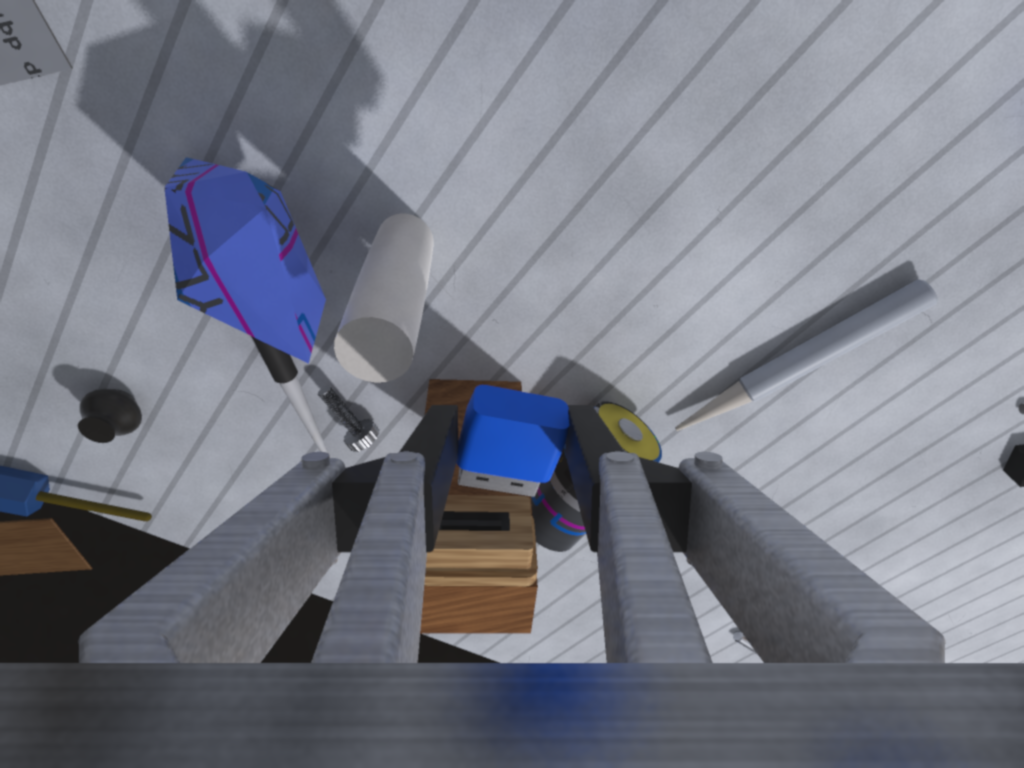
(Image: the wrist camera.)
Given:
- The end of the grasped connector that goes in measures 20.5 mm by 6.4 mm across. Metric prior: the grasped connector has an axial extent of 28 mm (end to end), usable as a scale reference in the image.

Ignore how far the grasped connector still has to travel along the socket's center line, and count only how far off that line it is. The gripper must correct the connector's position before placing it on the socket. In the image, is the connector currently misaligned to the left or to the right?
To the right
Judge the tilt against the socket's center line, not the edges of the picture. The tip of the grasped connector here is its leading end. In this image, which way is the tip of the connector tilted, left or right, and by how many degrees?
Left, 9.7 degrees
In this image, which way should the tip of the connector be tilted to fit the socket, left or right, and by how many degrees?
Right, 9.7 degrees
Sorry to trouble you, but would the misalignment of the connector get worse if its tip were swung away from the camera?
Yes
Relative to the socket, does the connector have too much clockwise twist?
Yes.
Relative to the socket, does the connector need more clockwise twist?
No.
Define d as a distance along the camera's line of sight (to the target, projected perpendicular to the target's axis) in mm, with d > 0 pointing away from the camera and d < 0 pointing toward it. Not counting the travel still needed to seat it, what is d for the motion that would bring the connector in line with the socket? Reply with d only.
-2.4
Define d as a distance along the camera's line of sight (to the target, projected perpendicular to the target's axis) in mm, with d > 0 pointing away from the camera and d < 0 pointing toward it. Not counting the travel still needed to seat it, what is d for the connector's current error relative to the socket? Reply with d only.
2.4
